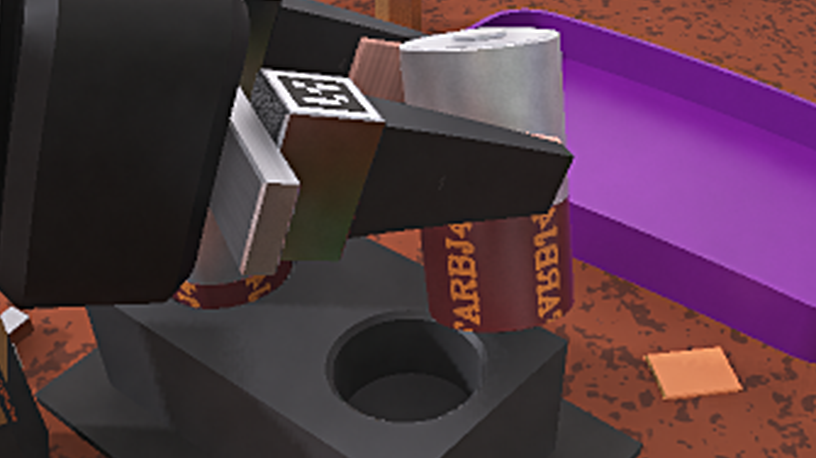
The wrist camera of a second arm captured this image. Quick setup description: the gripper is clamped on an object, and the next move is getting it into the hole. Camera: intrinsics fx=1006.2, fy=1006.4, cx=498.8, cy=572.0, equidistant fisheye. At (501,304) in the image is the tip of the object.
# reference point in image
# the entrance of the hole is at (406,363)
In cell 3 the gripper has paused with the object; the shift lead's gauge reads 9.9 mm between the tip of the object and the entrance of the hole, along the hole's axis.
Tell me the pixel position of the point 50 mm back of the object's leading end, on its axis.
(483,88)
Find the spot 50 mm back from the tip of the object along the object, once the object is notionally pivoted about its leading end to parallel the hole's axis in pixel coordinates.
(512,113)
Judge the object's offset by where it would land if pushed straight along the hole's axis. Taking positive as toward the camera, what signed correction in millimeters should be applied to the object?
+9.3 mm
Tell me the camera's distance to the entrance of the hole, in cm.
23.0 cm
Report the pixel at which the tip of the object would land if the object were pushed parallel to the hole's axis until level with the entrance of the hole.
(499,336)
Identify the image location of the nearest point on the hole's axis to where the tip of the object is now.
(405,331)
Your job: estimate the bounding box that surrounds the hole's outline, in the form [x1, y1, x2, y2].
[332, 314, 481, 418]
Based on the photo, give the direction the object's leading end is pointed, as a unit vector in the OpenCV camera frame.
[0.08, 0.79, 0.60]
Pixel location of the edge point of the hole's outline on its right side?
(481,363)
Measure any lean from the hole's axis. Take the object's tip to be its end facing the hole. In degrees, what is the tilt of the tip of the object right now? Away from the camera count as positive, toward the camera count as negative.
-19°
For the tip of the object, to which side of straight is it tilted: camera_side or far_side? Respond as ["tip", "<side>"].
["tip", "camera_side"]
